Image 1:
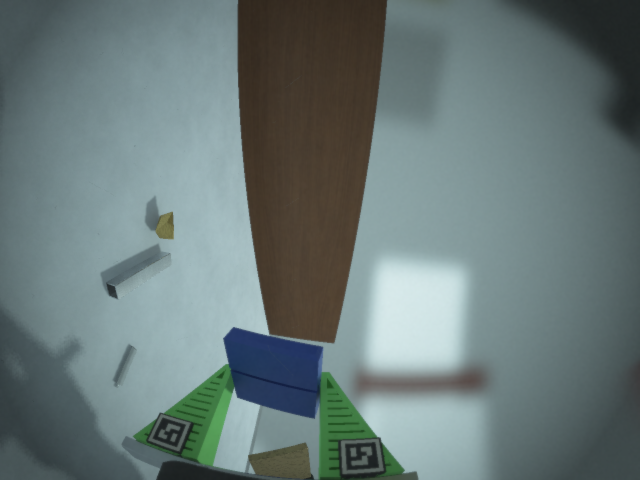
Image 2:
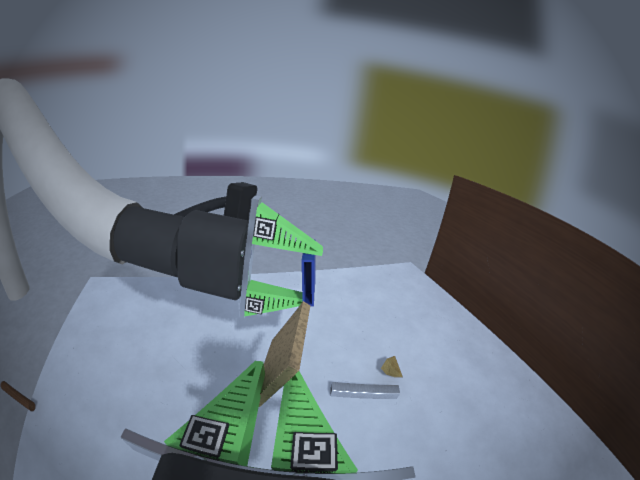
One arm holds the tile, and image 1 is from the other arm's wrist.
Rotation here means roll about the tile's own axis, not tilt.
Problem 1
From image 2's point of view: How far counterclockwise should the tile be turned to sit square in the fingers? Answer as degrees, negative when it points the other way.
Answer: +32
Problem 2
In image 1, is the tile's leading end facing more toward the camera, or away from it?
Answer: toward
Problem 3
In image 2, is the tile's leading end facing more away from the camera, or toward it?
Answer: away
